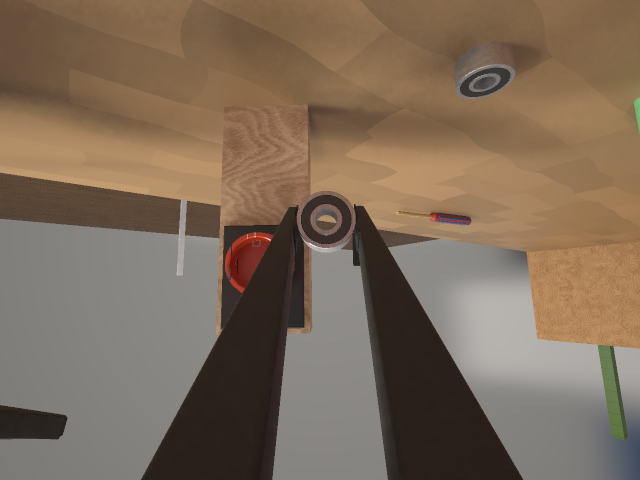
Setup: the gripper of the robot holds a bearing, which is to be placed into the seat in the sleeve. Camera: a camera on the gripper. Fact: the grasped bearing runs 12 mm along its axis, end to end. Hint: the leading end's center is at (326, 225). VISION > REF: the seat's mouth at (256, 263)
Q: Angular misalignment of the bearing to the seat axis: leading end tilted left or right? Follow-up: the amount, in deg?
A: 0 degrees

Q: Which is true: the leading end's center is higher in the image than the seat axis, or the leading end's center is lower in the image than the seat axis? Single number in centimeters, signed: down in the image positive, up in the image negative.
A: -1.7

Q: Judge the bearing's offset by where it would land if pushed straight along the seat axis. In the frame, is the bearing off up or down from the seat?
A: up

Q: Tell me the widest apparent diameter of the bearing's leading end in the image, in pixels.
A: 55 px

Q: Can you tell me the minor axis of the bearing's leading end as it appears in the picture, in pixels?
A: 53 px

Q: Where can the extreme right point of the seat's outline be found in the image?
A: (282, 263)

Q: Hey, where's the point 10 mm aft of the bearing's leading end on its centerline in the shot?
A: (326, 220)

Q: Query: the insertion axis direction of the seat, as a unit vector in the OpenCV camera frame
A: [0.02, 0.17, 0.99]

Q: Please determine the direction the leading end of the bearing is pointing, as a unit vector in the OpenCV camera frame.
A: [0.02, 0.19, 0.98]

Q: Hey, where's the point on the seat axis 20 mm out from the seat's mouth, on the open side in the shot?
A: (245, 258)

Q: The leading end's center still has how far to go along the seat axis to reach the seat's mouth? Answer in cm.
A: Hard to tell from nearly end-on: about 0 to 1.3 cm. A side view would settle it.

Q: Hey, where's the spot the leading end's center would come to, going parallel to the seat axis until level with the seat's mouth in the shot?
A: (326, 229)

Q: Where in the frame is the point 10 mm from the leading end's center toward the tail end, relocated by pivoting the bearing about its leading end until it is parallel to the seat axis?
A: (326, 220)

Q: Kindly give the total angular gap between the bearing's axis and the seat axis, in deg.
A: 1 degree
